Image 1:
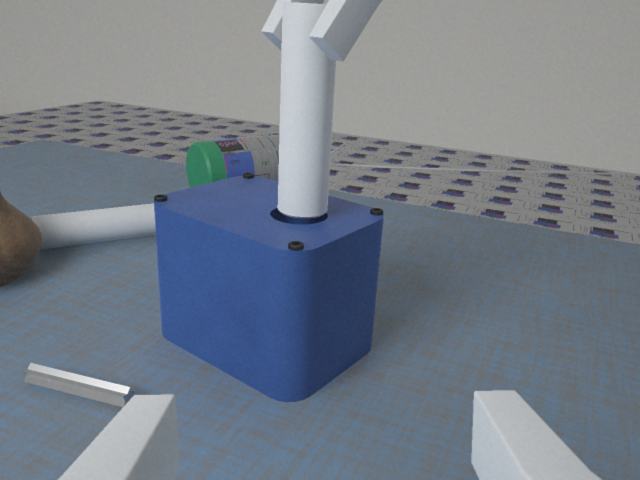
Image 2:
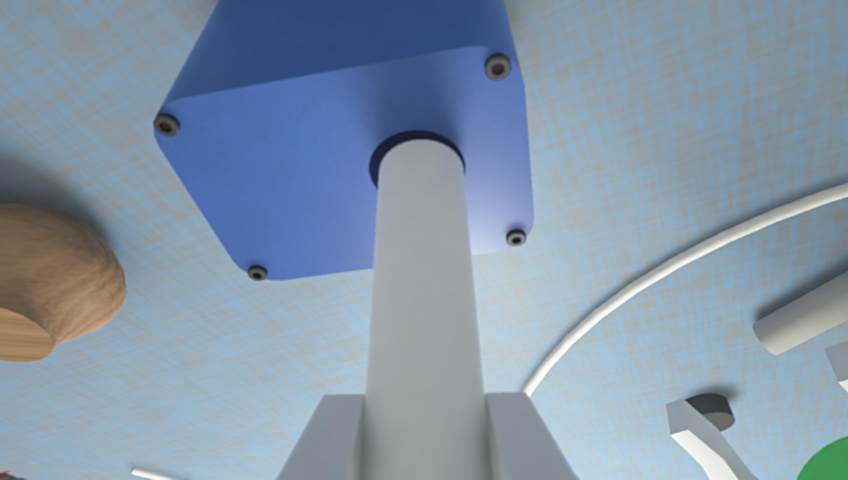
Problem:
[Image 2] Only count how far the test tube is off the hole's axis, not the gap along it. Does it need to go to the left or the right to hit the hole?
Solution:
left
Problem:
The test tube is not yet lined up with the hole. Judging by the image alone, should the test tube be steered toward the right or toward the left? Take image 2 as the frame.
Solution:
Toward the left
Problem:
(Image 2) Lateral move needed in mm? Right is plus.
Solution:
-1.1 mm
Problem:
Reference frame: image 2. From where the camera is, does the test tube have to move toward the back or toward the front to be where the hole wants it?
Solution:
back
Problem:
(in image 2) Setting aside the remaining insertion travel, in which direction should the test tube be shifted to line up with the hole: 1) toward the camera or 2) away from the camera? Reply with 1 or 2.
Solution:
2
